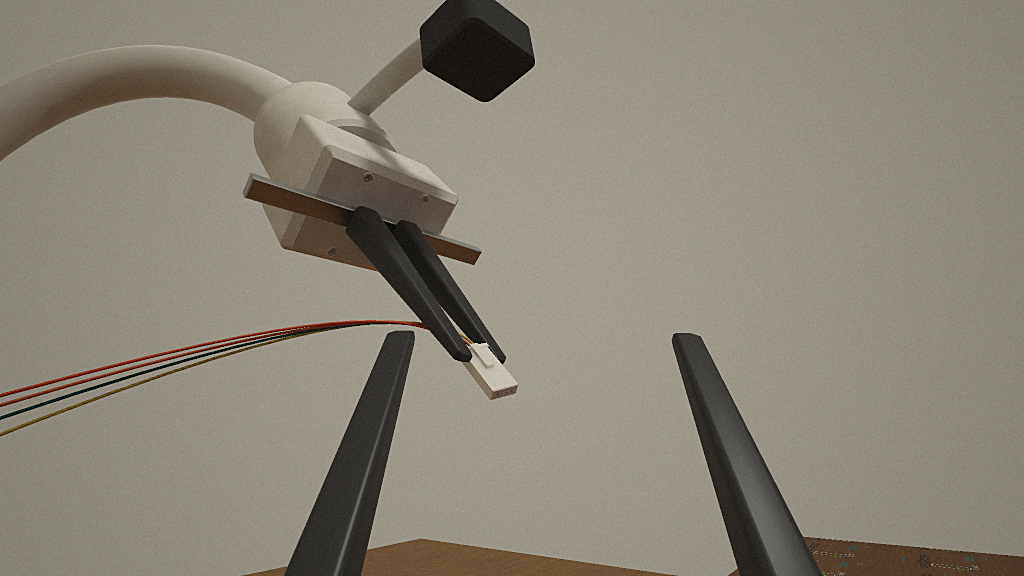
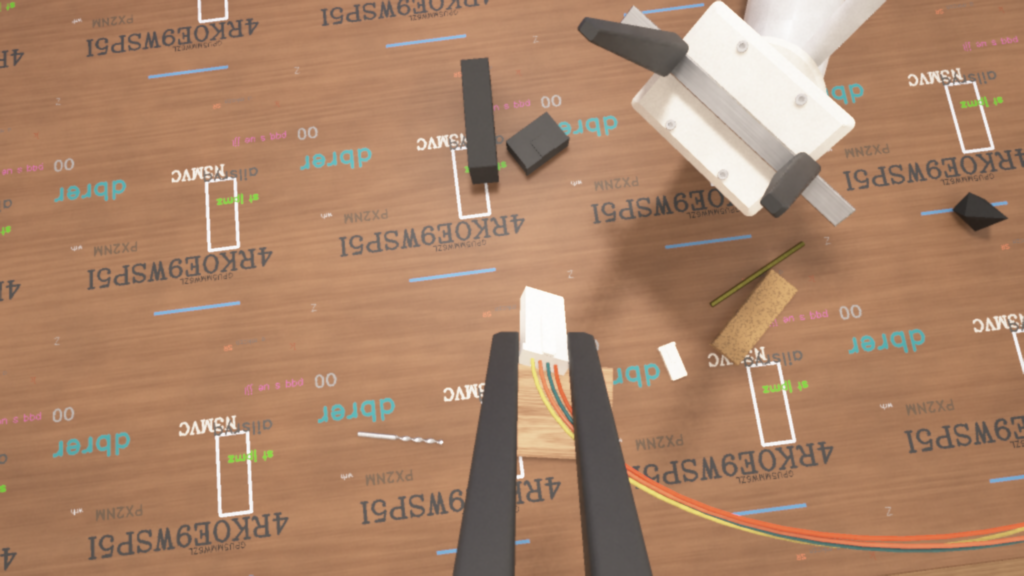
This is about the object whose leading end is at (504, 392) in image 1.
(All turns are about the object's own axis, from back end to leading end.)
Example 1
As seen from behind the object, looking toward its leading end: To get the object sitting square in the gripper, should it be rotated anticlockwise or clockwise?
Anticlockwise
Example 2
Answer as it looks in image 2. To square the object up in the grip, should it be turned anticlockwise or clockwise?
Anticlockwise
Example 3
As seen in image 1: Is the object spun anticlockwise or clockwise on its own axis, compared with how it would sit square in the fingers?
Anticlockwise
